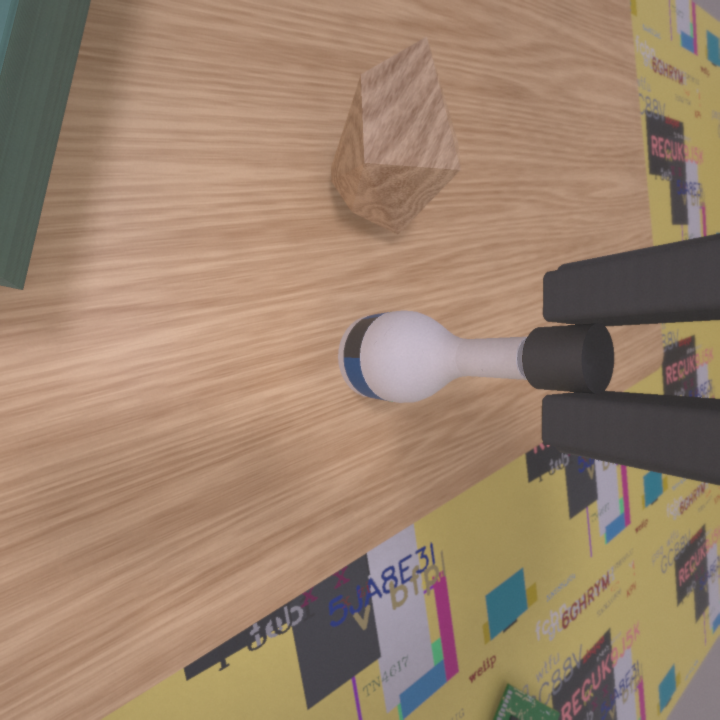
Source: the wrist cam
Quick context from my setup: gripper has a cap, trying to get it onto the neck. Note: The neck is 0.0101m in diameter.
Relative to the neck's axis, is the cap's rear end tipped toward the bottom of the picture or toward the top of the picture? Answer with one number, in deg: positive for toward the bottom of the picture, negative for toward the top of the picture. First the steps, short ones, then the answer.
Leading end at (539, 358)
10 mm back along its center line: (586, 358)
If it were straight, that would be at (585, 358)
The difference has a component of 0.2 px toward the top of the picture
At about 4.92 px/mm, that's 0.2 / 4.92 = 0.0 mm
Its rear end leans asin(0.0 / 10) = 0° that way
Final answer: 0
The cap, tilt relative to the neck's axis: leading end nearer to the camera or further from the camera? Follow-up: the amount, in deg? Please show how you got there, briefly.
If it were straight, the cap would be seen about 57° from end-on
It's seen about 60° from end-on
Its rear end leans 60 - 57 = 3° further from the camera, so its leading end points nearer to the camera
Final answer: nearer, 3°
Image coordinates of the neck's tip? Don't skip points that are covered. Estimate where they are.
(530, 358)
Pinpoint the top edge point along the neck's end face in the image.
(530, 336)
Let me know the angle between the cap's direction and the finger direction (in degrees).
0°
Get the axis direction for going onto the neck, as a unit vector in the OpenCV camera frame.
[-0.52, -0.01, 0.85]
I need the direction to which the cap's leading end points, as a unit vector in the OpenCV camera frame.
[-0.57, -0.01, 0.82]
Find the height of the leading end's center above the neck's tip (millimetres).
2.3 mm
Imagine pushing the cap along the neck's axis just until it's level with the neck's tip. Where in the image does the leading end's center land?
(530, 358)
